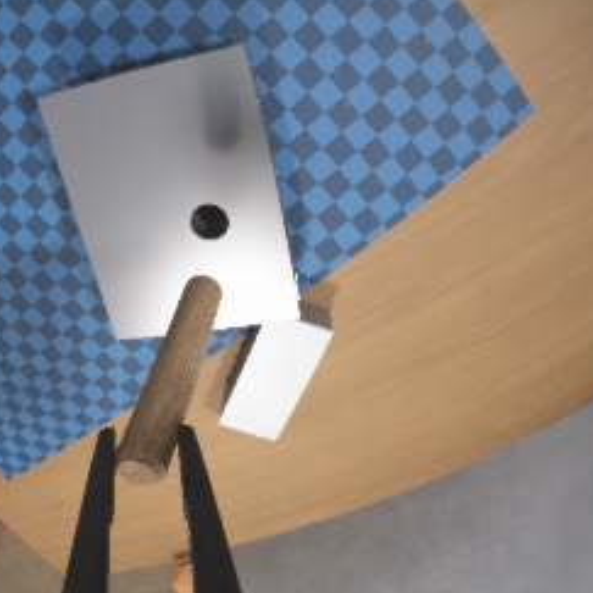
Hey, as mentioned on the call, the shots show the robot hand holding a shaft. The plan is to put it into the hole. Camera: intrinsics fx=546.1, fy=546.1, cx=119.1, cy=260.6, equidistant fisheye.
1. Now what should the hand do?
Swing the shaft's back end 2.2 degrees to the right and 6.5 degrees nearer to the camera, pivoting on its tip. Shift the shaft 5 mm to the left and 4 mm nearer to the camera. Then push it straight in.
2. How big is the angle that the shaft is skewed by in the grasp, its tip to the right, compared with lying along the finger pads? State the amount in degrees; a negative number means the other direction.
17.8
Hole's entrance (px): (209, 222)
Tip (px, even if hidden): (204, 288)
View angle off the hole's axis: 22.7 degrees
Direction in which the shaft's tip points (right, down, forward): [0.32, -0.52, 0.80]
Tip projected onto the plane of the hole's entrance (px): (218, 234)
